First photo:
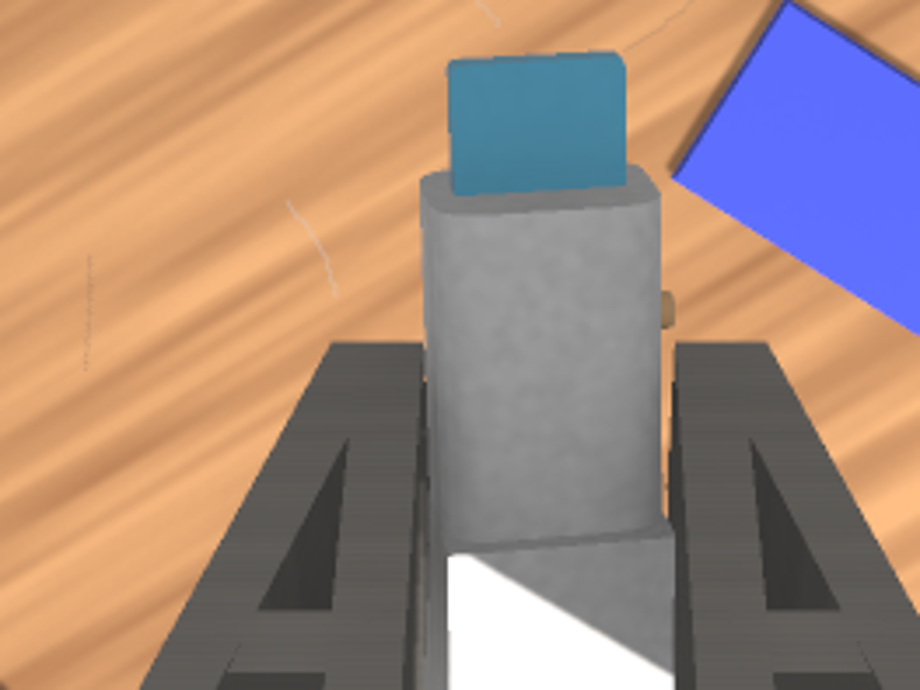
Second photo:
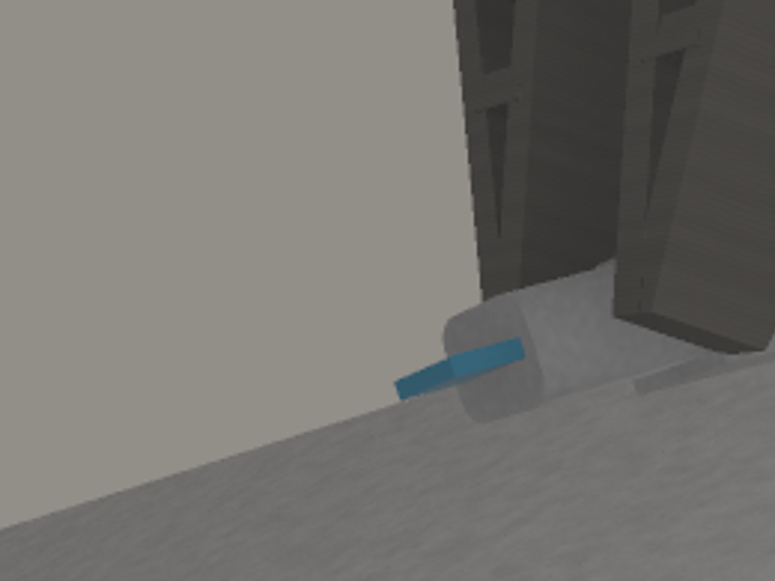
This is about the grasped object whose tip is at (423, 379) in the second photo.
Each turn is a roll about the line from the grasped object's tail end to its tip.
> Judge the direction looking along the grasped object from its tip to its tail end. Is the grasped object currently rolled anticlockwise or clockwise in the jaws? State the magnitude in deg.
9° anticlockwise

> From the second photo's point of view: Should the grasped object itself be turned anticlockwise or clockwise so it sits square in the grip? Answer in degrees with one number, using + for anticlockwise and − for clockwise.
-9

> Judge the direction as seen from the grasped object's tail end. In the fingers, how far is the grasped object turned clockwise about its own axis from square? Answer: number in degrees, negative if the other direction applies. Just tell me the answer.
9

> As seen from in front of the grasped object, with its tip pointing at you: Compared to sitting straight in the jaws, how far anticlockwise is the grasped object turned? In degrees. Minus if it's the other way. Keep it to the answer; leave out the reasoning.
9
